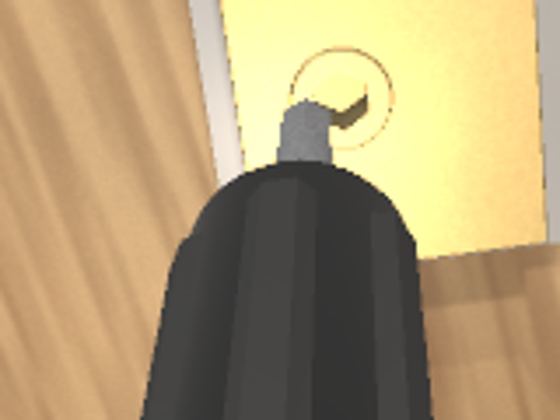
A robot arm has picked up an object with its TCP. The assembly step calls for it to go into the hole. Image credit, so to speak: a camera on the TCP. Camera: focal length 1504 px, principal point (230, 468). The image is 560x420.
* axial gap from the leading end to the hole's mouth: 5.6 mm
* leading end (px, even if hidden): (306, 123)
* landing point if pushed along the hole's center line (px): (305, 109)
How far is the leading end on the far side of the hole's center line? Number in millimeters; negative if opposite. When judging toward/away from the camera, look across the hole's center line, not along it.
0.5
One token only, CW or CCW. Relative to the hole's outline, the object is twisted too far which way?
CW
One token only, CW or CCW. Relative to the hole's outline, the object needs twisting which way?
CCW
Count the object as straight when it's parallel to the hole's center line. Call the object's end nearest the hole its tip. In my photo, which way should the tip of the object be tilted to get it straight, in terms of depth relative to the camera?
Away from the camera
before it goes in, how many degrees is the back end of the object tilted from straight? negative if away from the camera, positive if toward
-5°
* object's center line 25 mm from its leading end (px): (302, 211)
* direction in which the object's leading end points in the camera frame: [0.06, -0.58, 0.81]
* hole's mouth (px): (341, 101)
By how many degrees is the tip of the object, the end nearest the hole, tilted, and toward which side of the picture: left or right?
3° to the right
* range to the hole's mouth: 19.9 cm
